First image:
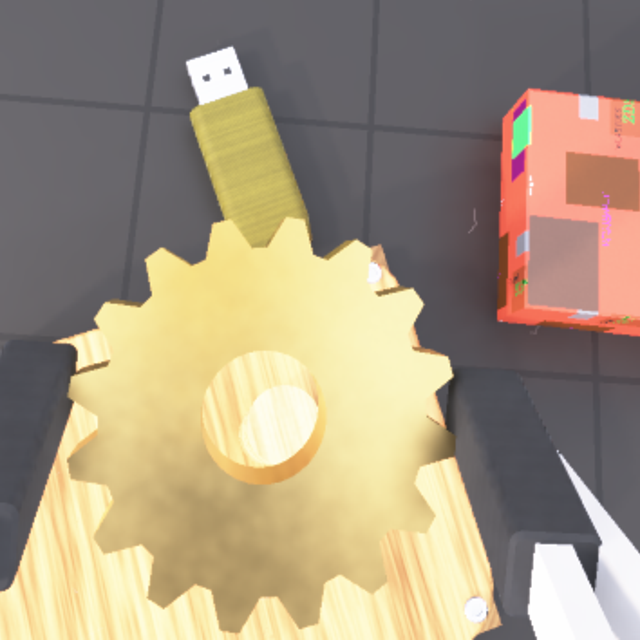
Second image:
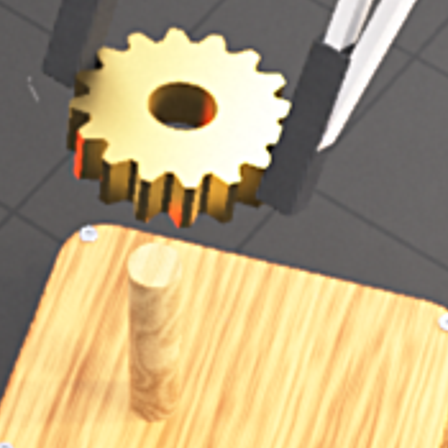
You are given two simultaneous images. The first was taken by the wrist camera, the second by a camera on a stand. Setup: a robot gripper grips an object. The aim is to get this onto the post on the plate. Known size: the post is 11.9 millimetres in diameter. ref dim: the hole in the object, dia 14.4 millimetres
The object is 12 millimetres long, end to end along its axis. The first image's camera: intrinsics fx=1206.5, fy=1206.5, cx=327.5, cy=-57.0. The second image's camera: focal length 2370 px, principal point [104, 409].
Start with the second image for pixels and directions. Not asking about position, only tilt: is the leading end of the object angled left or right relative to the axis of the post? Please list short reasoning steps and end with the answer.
Leading end at [177, 147]
10 mm back along its center line: [182, 111]
If it were straight, that would be at [177, 116]
The difference has a component of 4.2 px right
At about 5.03 px/mm, that's 4.2 / 5.03 = 0.8 mm
Its tail end leans asin(0.8 / 10) = 5° that way, so its leading end points left
Answer: left
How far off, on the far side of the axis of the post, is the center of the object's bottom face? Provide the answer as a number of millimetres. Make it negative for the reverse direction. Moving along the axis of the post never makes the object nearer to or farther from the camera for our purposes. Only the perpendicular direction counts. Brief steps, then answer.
Leading end at [177, 147], post at [155, 265]
Gap along the axis ≈ 46.5 mm
Pushed straight on, it lands at [173, 280]
Its miss has a component of 14.7 px to the near side
Scale that way ≈ 3.72 px/mm
Offset = 14.7 / 3.72 = 4.0 mm
Answer: -4.0
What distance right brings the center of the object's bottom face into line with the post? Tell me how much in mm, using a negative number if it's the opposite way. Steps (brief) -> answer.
Leading end at [177, 147], post at [155, 265]
Gap along the axis ≈ 46.5 mm
Pushed straight on, it lands at [173, 280]
Its miss has a component of 18.9 px right
Scale that way ≈ 4.56 px/mm
Offset = 18.9 / 4.56 = 4.1 mm
Answer: -4.1
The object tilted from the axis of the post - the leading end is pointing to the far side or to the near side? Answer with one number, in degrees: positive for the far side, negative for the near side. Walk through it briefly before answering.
Leading end at [177, 147]
10 mm back along its center line: [182, 111]
If it were straight, that would be at [177, 116]
The difference has a component of 5.1 px to the far side
At about 3.93 px/mm, that's 5.1 / 3.93 = 1.3 mm
Its tail end leans asin(1.3 / 10) = 7° that way, so its leading end points to the near side
Answer: -7
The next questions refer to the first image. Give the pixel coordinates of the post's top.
[284, 424]
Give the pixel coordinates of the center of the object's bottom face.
[260, 404]
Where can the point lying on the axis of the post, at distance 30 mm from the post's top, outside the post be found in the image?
[296, 418]
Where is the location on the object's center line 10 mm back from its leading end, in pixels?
[263, 415]
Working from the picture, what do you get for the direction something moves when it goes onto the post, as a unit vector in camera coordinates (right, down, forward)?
[-0.09, 0.39, 0.91]
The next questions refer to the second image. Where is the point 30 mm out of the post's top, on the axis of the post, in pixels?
[156, 181]
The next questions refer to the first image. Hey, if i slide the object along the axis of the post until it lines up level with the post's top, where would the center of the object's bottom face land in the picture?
[249, 417]
